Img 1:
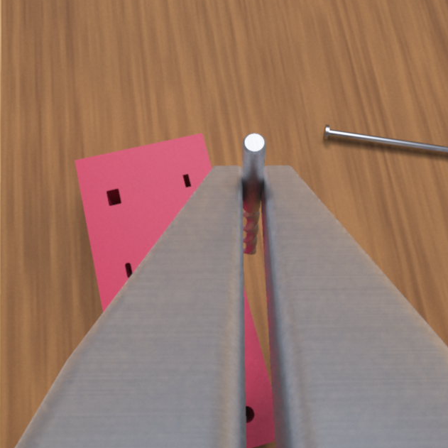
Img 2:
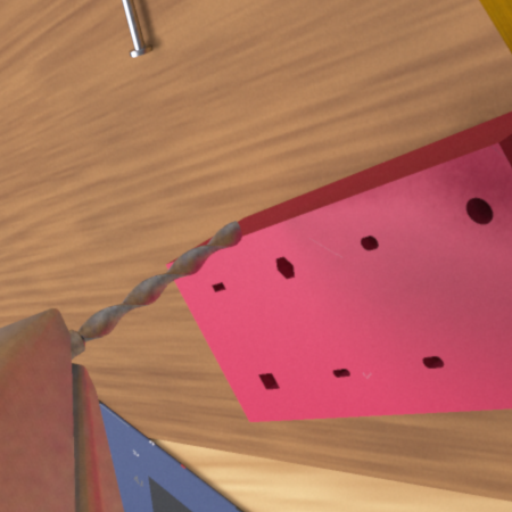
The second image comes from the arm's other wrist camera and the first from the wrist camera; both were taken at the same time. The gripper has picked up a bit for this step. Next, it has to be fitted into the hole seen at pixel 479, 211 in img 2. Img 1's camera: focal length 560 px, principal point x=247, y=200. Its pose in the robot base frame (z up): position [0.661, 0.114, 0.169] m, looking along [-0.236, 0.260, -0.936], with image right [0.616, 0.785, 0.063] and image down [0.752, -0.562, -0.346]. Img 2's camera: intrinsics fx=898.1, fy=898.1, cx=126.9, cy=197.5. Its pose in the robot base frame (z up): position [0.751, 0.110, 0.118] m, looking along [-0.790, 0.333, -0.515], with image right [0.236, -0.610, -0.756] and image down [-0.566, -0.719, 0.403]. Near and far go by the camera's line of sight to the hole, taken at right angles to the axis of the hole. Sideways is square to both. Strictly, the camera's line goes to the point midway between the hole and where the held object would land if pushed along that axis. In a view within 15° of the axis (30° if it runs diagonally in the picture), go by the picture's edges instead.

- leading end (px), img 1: x=249, y=251
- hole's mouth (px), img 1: x=246, y=414
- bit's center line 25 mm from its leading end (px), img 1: x=250, y=219
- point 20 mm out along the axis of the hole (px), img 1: x=252, y=415
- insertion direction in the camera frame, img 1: [-0.06, 0.35, 0.94]
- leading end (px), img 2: x=237, y=230
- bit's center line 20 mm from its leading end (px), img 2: x=147, y=292
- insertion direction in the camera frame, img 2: [0.76, -0.40, 0.52]
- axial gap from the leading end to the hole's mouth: 8.8 mm
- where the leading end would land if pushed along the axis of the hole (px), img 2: x=274, y=208
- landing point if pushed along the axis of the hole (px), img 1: x=247, y=259
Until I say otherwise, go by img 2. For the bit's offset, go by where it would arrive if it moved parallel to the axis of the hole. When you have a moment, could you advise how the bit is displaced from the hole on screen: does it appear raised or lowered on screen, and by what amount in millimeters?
Raised, 16.8 mm
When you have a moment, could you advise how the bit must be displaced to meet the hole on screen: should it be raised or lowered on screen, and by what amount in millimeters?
Lowered, 16.8 mm
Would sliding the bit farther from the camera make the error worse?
Yes
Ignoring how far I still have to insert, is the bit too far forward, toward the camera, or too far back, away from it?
It's too far back.
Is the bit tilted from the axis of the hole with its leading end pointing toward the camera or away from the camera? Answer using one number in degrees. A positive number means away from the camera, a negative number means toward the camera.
-2
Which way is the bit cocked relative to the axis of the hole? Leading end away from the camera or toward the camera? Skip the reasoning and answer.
toward
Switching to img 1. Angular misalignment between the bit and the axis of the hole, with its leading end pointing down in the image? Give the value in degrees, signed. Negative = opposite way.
1
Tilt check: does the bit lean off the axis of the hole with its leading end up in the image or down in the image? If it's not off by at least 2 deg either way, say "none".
none
